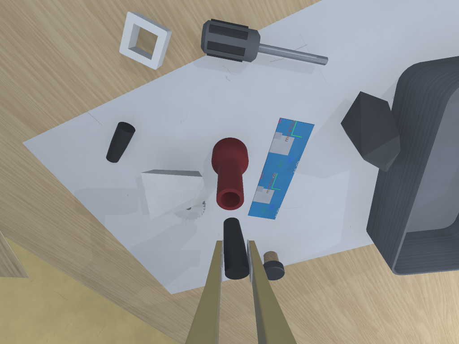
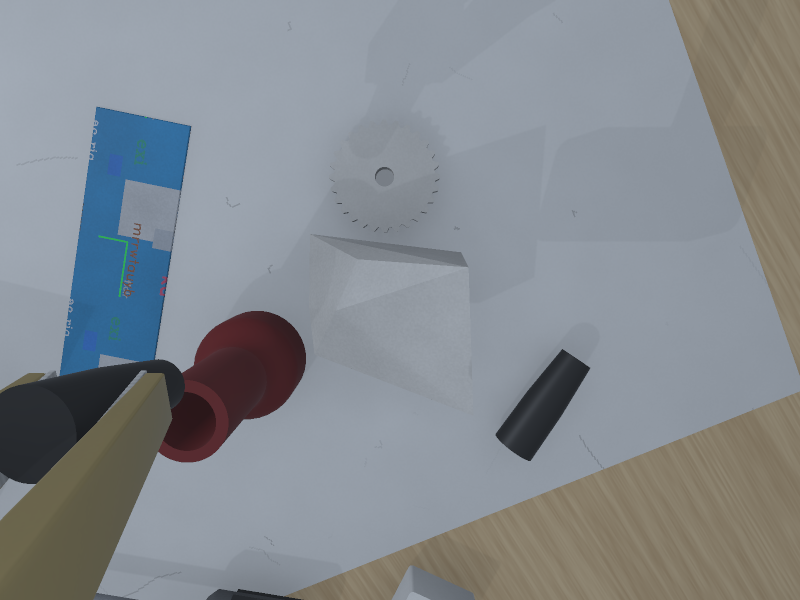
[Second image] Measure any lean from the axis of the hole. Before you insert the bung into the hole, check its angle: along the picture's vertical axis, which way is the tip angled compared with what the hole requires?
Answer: Down
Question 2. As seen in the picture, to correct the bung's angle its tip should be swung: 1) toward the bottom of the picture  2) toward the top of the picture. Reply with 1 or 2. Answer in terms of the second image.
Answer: 2
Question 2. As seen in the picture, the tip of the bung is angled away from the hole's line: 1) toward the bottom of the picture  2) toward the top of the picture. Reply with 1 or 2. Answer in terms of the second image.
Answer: 1
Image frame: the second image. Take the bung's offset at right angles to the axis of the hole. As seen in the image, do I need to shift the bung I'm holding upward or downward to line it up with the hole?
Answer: downward
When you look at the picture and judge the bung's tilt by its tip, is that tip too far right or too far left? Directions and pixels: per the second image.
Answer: The tip is too far right.
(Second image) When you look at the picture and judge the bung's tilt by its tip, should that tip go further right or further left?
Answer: The tip should go further left.
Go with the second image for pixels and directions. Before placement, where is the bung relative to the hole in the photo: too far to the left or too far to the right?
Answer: It's too far to the left.
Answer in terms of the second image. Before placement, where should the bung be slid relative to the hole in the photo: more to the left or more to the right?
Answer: It should be slid more to the right.
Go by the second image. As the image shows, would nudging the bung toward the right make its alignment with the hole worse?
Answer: No
